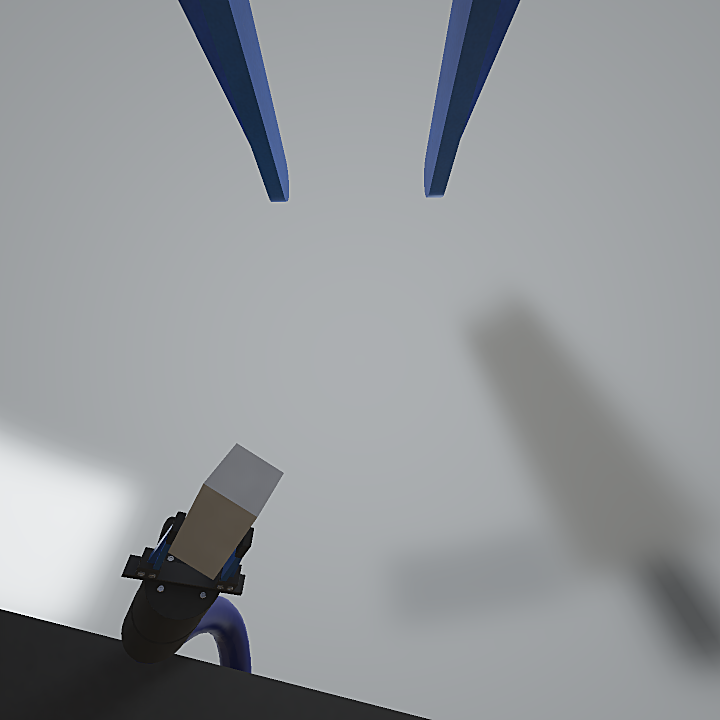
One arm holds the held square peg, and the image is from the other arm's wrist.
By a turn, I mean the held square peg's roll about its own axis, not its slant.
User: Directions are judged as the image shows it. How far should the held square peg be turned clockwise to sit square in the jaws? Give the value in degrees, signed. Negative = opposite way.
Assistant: -20
